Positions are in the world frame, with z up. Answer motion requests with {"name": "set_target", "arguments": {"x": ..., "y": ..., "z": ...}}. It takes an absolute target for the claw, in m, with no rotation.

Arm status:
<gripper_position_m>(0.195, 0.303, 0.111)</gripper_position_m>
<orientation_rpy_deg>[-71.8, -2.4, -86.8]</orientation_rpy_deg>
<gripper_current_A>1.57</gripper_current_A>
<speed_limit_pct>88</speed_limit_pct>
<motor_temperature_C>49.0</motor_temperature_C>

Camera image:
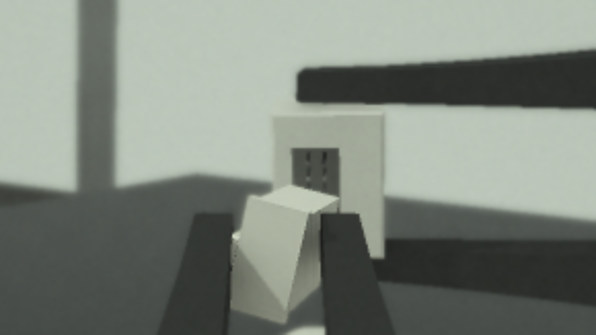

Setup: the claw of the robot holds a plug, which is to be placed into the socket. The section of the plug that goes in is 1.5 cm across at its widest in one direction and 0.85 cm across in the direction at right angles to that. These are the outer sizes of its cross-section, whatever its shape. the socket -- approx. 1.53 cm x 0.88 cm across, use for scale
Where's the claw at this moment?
(0.195, 0.303, 0.111)
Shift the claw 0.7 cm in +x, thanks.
{"name": "set_target", "arguments": {"x": 0.202, "y": 0.303, "z": 0.111}}
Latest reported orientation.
[-71.8, -2.4, -86.8]
